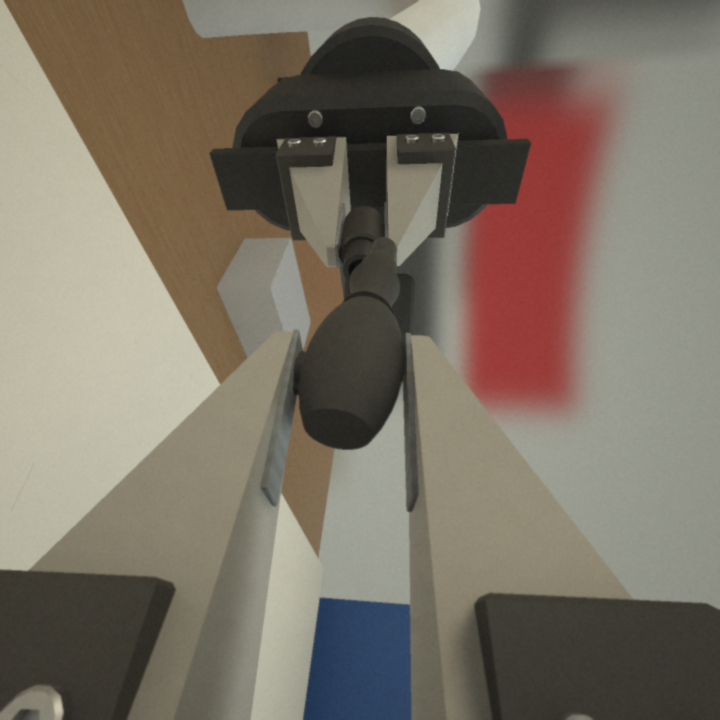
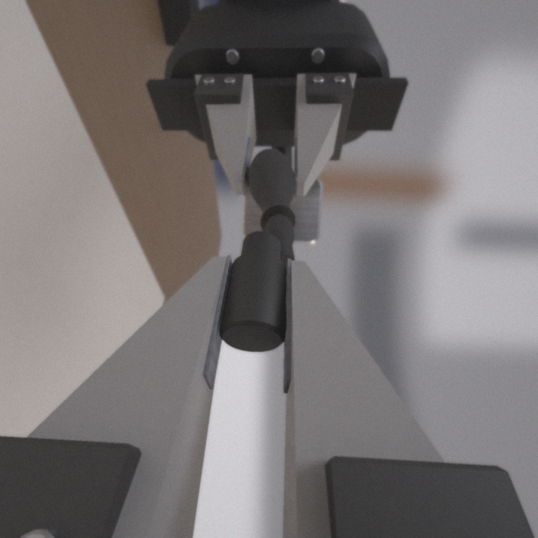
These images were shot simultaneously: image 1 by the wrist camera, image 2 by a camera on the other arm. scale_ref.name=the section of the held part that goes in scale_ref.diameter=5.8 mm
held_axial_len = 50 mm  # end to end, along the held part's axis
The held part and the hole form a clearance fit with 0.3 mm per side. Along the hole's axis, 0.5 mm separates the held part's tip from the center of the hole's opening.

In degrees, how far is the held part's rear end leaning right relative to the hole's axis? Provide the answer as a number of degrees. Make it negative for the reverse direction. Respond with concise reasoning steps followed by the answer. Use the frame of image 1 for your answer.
Tip at (384,248)
50 mm back along its center line: (338,428)
If it were straight, that would be at (385,432)
The difference has a component of 47.9 px left
At about 7.3 px/mm, that's 47.9 / 7.3 = 6.6 mm
Its rear end leans asin(6.6 / 50) = 8° that way, so its tip points right
Final answer: -8
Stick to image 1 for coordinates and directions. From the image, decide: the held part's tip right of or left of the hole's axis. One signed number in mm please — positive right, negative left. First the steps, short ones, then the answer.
Tip at (384,248), hole at (361,270)
Gap along the axis ≈ 0.5 mm
Pushed straight in, it lands at (384,247)
Its miss has a component of 22.4 px right
Scale that way ≈ 4.2 px/mm
Offset = 22.4 / 4.2 = 5.3 mm
Final answer: +5.3
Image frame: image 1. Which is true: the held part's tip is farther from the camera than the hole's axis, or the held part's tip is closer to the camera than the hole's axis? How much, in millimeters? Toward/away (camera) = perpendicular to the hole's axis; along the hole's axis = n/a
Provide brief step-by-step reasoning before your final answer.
Tip at (384,248), hole at (361,270)
Gap along the axis ≈ 0.5 mm
Pushed straight in, it lands at (384,247)
Its miss has a component of 24.6 px closer to the camera
Scale that way ≈ 3.77 px/mm
Offset = 24.6 / 3.77 = 6.5 mm
Final answer: 6.5 mm closer
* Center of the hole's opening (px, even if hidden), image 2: (261,245)
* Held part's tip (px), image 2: (284,262)
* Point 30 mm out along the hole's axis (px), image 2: (268,175)
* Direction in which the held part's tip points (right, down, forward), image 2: [0.08, 0.76, -0.64]
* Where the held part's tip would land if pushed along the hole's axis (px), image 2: (284,264)
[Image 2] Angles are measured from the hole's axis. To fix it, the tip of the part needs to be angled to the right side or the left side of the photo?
It needs to be angled to the left side.
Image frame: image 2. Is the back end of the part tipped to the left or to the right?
left
